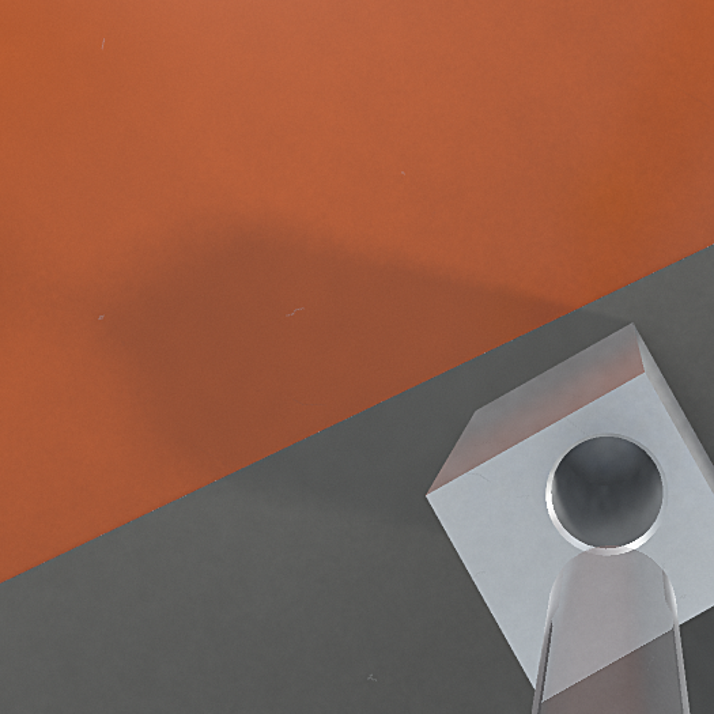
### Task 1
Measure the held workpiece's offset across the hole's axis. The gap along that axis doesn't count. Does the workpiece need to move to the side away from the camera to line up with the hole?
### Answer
No

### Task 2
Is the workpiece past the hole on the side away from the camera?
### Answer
Yes

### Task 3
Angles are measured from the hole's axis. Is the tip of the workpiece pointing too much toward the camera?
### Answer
Yes
